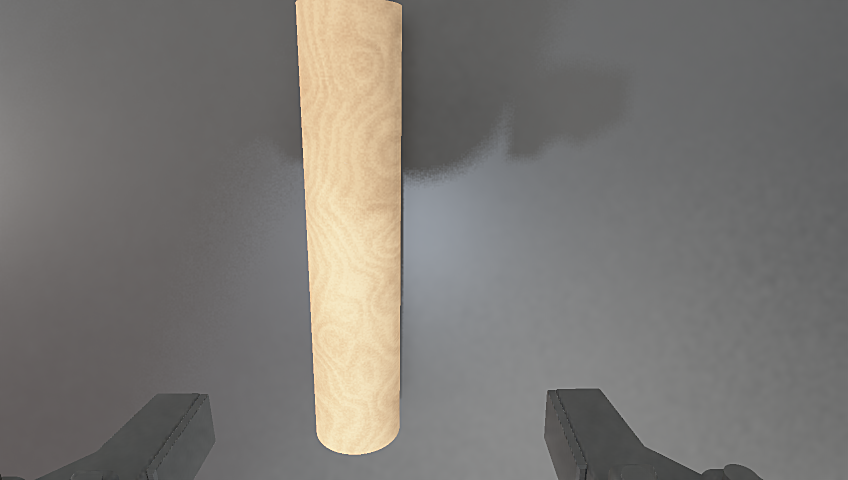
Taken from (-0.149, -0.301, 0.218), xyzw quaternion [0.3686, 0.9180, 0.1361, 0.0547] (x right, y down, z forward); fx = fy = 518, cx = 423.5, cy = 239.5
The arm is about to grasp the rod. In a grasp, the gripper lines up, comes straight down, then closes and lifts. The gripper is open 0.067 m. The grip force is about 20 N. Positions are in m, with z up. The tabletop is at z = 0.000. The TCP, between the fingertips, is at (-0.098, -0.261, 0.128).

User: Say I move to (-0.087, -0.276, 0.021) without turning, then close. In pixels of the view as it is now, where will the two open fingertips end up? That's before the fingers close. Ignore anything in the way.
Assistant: (269, 243) and (438, 241)

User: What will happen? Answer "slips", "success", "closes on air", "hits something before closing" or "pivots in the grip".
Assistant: success

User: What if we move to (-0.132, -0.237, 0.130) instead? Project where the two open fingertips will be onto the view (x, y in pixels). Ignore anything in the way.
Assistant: (418, 395) and (762, 391)
